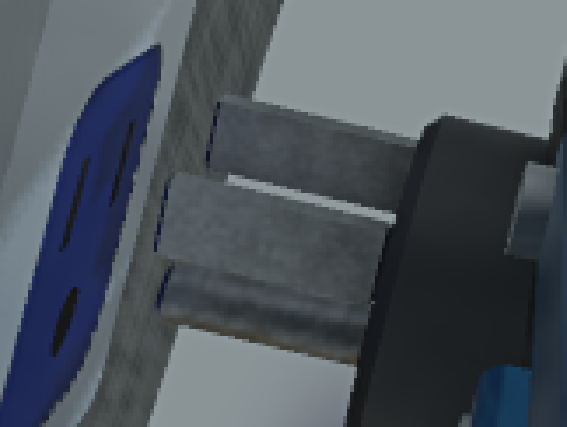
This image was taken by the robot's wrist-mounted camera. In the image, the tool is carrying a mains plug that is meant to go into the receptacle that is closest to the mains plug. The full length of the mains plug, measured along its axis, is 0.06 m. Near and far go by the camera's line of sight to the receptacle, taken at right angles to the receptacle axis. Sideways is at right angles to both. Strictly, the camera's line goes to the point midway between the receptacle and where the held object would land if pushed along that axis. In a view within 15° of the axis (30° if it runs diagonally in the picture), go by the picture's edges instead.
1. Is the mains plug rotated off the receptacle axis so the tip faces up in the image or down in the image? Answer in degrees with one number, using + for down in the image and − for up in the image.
-1

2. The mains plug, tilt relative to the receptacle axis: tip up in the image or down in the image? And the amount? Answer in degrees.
Up, 1°

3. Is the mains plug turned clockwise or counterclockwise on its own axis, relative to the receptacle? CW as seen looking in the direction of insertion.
Counterclockwise

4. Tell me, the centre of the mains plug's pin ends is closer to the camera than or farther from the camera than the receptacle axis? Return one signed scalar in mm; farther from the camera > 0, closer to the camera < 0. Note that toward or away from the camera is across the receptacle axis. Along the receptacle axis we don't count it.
1.4

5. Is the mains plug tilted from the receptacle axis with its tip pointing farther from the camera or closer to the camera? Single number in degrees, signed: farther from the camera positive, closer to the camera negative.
1

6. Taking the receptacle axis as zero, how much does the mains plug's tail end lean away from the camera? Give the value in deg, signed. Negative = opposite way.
-1

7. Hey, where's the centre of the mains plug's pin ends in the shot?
(176, 225)

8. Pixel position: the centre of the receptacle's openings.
(83, 246)

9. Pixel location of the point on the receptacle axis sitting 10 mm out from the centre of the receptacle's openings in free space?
(211, 274)

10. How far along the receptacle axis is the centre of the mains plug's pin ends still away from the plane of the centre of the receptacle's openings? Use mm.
6.2 mm

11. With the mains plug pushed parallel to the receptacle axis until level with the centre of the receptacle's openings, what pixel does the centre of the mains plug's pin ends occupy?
(99, 208)

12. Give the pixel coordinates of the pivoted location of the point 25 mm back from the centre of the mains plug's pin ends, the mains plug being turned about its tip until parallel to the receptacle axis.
(484, 293)
